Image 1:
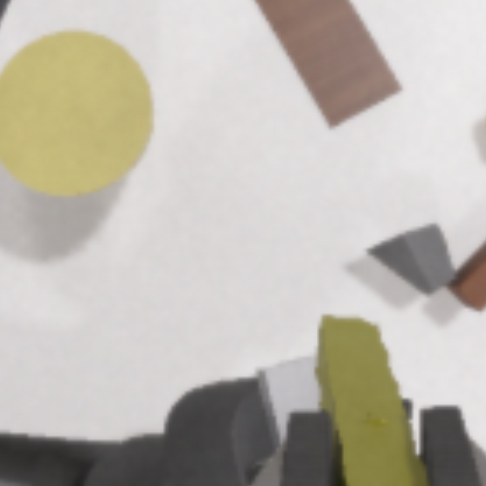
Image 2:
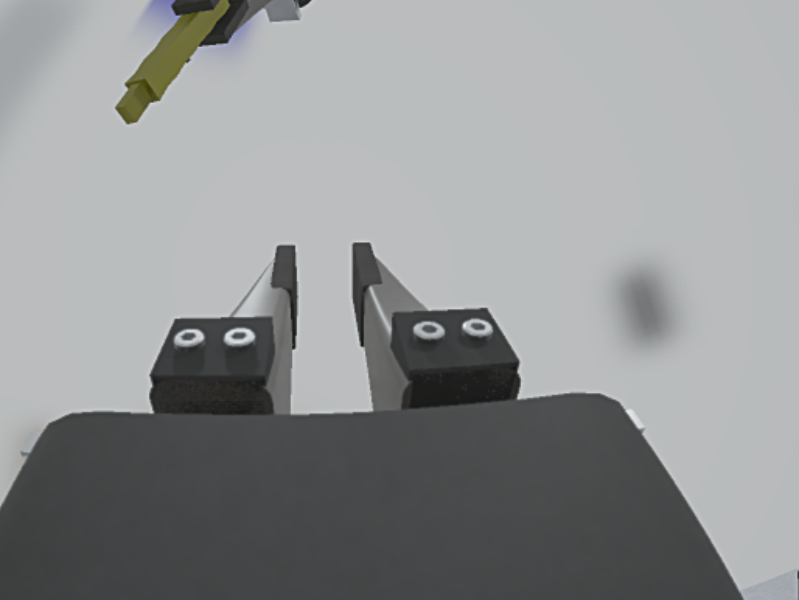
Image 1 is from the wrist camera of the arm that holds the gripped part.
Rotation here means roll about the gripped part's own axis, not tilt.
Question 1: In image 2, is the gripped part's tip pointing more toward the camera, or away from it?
Toward
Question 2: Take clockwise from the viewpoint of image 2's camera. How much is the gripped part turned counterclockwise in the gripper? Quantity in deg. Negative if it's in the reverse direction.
7
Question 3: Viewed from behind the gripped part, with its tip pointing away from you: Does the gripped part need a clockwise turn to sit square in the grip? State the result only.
No
